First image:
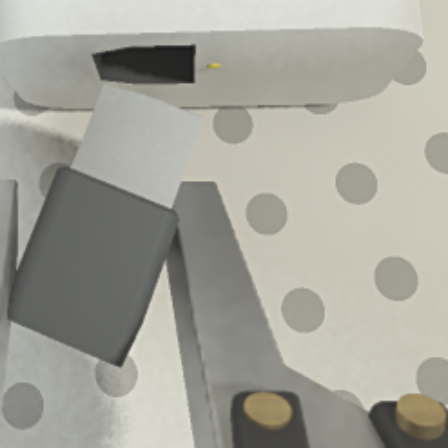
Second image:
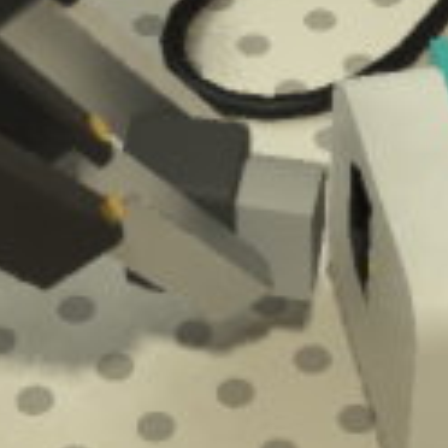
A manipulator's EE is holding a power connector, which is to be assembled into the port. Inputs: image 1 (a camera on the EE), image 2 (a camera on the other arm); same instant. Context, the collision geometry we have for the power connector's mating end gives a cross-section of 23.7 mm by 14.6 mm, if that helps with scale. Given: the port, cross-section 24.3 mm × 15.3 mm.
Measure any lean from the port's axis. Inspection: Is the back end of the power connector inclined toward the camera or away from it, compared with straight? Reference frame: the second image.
The back end is inclined 15° away from the camera.
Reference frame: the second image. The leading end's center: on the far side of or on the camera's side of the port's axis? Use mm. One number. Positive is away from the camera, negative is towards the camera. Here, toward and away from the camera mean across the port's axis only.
-1.4
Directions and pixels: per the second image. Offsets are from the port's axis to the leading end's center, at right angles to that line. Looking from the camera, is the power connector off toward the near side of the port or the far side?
Near side
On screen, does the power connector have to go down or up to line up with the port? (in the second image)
Down
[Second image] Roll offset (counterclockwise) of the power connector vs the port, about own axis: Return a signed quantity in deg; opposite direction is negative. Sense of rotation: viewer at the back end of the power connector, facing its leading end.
-7
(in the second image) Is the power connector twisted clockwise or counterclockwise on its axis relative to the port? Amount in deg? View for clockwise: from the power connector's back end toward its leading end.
clockwise, 7°
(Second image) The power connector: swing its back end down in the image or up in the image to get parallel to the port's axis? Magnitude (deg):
down, 16°
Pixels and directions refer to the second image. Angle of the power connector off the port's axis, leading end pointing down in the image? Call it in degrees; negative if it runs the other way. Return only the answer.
16
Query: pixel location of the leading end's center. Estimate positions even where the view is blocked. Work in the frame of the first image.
[148, 112]
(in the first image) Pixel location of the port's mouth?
[145, 66]
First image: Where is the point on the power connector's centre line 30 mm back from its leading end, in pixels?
[73, 309]
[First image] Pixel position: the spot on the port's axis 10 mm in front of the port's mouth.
[146, 131]
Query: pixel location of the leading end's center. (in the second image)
[319, 226]
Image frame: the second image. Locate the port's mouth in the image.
[359, 226]
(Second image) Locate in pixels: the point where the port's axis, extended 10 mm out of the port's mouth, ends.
[304, 234]
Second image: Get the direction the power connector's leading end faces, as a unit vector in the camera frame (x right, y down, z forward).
[0.99, 0.15, -0.07]
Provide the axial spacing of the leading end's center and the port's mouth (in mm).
7.4 mm
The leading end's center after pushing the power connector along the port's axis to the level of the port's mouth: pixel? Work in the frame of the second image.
[359, 220]
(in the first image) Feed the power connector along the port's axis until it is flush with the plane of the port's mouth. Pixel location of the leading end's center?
[147, 64]
